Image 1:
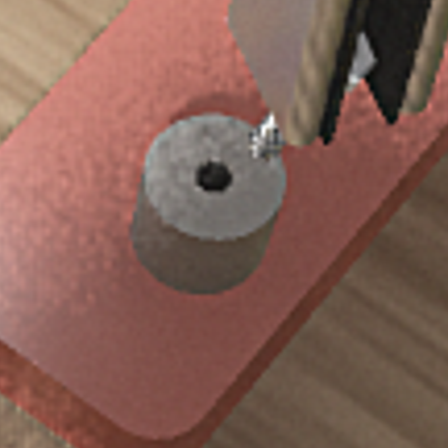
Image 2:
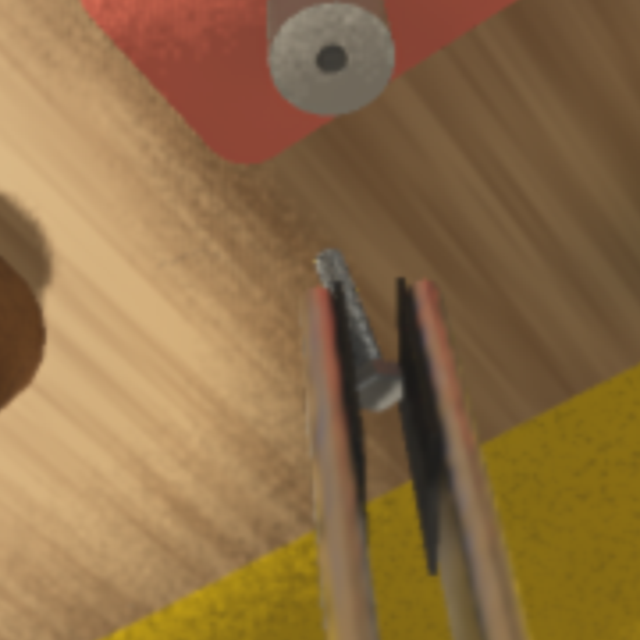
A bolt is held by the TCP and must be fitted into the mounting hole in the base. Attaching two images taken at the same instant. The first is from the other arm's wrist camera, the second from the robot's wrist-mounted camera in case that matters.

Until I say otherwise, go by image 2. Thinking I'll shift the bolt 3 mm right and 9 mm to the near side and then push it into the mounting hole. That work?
No. Tilt the bolt's back end 10° left and 9° to the near side, pivoting on its leading end. Then make that move, and guide it straight in.
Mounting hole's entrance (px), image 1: (214, 176)
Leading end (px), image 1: (264, 143)
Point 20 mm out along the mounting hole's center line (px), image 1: (243, 67)
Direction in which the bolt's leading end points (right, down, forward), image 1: [-0.20, 0.30, 0.93]
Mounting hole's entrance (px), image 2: (332, 60)
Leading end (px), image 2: (328, 258)
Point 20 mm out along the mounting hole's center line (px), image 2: (346, 157)
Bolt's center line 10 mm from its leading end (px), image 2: (355, 331)
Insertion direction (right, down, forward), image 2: [-0.02, -0.59, 0.81]
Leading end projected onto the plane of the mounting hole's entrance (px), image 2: (314, 136)
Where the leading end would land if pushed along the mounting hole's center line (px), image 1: (227, 266)
